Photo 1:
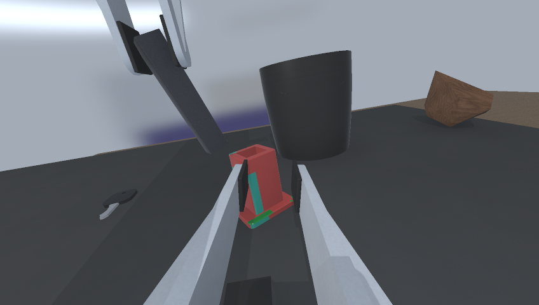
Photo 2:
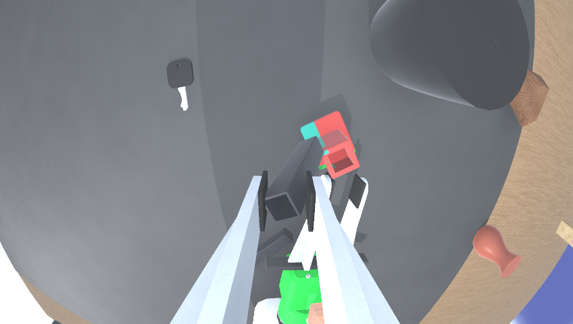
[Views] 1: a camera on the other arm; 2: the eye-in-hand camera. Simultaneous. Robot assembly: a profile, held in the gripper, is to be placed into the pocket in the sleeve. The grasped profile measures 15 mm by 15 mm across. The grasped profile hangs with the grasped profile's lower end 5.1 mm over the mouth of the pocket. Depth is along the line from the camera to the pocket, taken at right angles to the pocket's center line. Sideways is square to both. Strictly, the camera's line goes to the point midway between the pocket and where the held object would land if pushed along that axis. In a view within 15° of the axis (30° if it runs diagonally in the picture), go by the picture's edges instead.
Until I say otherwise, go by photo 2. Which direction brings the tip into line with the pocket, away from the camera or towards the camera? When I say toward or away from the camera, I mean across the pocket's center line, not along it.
away
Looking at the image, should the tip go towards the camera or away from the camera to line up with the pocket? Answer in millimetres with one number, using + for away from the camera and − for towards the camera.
22
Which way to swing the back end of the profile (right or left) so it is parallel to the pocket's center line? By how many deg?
16.3° right
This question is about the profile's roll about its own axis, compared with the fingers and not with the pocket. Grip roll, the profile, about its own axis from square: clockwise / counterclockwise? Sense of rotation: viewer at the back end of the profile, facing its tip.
counterclockwise
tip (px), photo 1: (216, 147)
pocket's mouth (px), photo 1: (251, 151)
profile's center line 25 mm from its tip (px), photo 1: (198, 118)
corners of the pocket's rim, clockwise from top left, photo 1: (235, 153), (255, 146), (267, 149), (246, 157)
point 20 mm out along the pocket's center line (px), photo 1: (245, 124)
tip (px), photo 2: (311, 147)
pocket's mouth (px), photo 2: (340, 160)
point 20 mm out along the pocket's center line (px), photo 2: (346, 169)
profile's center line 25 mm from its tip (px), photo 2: (304, 161)
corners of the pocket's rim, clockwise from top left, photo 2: (327, 155), (346, 146), (353, 164), (335, 173)
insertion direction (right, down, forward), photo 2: [0.01, -0.34, 0.94]
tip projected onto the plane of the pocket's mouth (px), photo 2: (311, 145)
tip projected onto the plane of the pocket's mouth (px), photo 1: (218, 153)
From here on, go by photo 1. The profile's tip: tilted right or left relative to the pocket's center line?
right
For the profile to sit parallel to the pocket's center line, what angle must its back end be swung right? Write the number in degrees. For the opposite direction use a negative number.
16.1
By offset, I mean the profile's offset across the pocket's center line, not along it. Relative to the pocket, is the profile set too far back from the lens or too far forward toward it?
Too far back from the lens, 14 mm.
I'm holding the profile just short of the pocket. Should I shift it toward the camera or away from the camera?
I should shift it toward the camera.
